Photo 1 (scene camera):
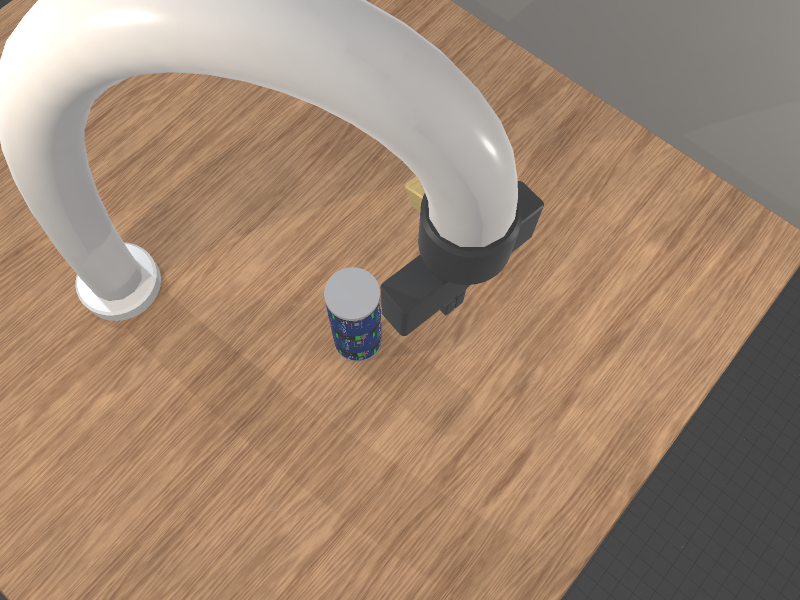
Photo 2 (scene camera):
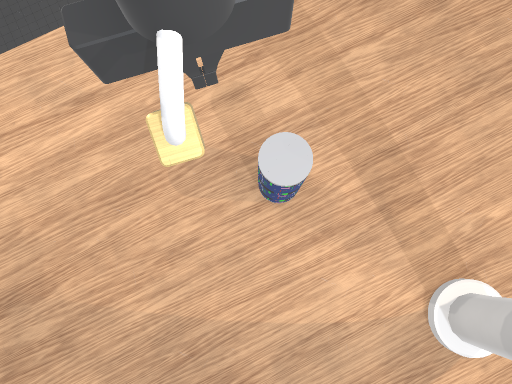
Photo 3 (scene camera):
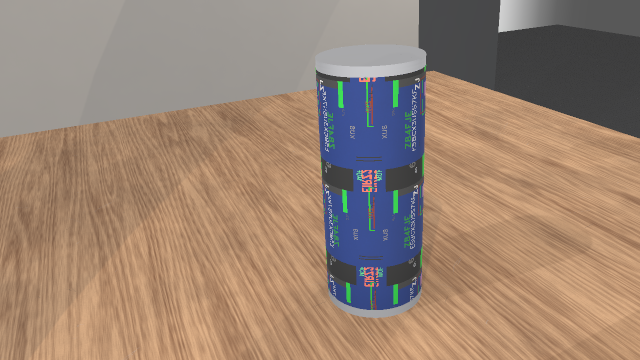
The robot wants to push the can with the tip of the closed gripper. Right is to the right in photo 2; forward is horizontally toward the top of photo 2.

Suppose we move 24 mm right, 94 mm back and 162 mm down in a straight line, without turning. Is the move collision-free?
No
